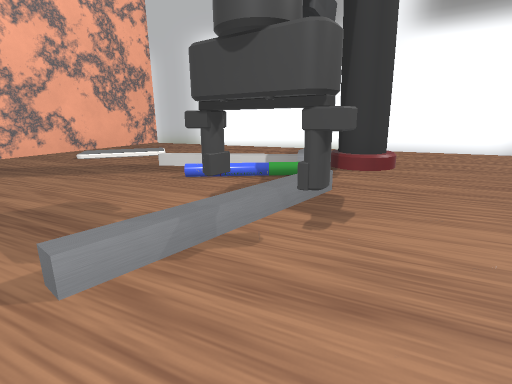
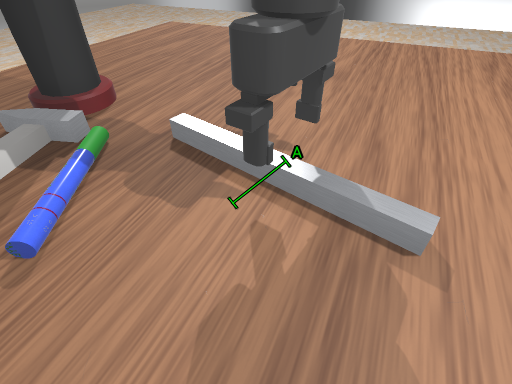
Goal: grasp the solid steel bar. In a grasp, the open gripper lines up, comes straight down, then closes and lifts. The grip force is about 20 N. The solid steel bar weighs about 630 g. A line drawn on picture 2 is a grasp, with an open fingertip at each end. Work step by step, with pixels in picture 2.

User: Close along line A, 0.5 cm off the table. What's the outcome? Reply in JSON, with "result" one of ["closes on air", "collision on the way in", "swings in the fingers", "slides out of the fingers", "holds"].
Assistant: Open fingertips: (232, 202) and (285, 161)
Way in: clear.
The fingers overlap it by 1.5 cm from their tips.
Width at the pads: 1.7 cm
Once gripped, the pads press on it head-on.
Weight: about 630 g
Center of mass: (273, 167), 0.1 cm horizontally from the middle of where it's gripped
The pads can hold that.
Answer: {"result": "holds"}
